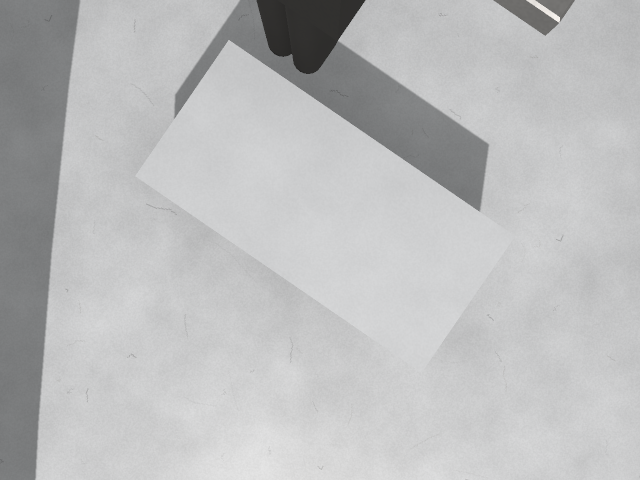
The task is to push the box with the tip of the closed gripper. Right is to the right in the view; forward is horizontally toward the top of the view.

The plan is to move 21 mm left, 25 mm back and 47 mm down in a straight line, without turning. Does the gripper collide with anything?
Yes.
